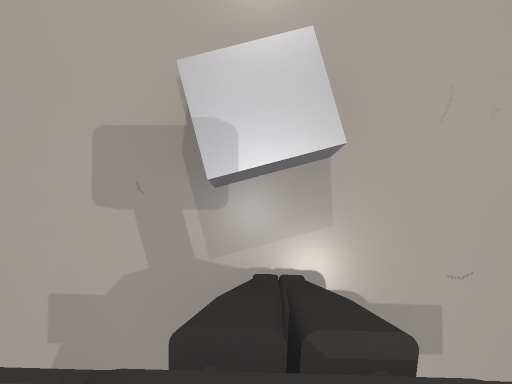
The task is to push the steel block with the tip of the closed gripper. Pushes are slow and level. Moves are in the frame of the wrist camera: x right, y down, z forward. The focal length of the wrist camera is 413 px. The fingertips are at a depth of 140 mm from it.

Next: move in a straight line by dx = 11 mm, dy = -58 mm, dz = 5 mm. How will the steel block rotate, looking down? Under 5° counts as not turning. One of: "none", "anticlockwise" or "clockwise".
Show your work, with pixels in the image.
The push goes from [277, 299] to [309, 130].
In the image, it goes mostly up.
The center of mass is at [260, 113]. Projected to the push's height, it's at [259, 117].
The push's line passes right of the center of mass.
Pushing up, right of the center of mass, turns it counterclockwise.
Answer: anticlockwise
